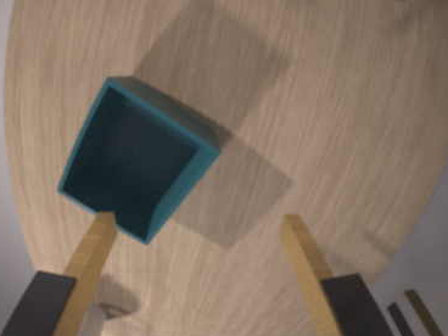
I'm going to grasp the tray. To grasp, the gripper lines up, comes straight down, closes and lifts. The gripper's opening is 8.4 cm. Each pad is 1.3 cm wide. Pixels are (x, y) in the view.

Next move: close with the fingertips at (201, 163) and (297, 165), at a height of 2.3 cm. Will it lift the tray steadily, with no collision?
No.
